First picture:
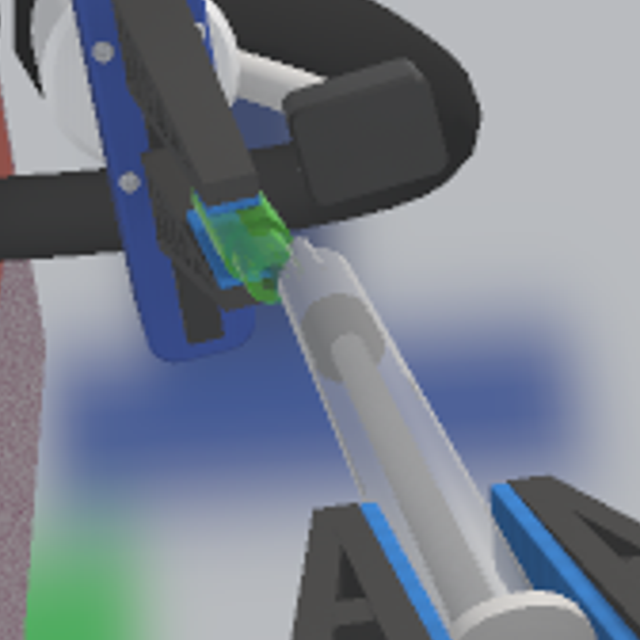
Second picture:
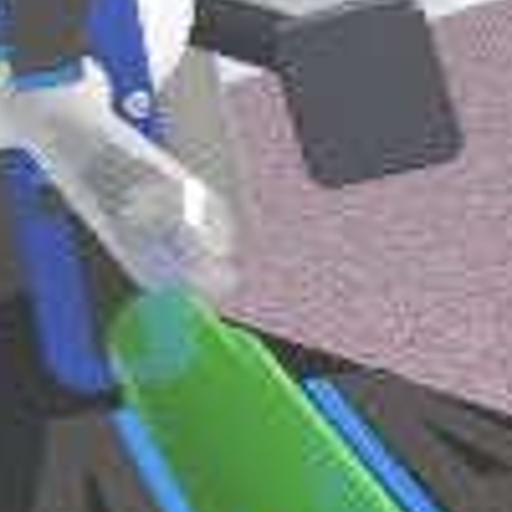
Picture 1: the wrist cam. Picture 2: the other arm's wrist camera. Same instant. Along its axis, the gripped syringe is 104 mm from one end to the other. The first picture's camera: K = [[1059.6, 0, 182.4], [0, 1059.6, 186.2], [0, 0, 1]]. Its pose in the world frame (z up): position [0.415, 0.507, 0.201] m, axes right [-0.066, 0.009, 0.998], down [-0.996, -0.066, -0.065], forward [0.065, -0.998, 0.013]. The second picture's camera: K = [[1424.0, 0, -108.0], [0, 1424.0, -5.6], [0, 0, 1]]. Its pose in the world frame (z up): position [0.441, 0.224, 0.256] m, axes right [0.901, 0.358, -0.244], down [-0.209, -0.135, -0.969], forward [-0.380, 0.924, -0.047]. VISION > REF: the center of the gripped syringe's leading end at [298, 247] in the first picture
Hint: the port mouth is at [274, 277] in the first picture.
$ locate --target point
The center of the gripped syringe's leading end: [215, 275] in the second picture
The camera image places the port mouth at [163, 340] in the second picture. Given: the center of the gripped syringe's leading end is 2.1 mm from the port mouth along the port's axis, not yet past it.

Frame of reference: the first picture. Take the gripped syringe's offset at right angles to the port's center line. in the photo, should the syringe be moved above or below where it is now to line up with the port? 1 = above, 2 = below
2

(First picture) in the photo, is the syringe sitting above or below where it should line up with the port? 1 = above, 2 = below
1

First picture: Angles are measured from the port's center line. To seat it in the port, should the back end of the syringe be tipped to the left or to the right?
right

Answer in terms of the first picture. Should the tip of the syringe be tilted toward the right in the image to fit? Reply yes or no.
no

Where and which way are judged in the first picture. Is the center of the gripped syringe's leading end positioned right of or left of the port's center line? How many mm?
right, 3 mm

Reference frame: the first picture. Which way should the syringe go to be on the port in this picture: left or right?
left
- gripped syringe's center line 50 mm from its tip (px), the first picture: [386, 429]
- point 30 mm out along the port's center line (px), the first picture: [332, 372]
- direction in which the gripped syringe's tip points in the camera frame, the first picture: [-0.10, -0.36, 0.93]
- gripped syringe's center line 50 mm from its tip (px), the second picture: [90, 154]
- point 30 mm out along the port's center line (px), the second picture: [84, 221]
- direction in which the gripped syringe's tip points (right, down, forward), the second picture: [0.07, 0.09, -0.99]
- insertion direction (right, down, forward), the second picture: [0.09, 0.17, -0.98]
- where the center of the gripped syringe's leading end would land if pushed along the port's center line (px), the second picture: [222, 284]
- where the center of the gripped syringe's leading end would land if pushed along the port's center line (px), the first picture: [295, 241]

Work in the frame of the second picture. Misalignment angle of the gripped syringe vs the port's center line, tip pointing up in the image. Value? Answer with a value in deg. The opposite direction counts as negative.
4.8

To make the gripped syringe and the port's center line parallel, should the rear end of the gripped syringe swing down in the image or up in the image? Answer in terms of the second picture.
up
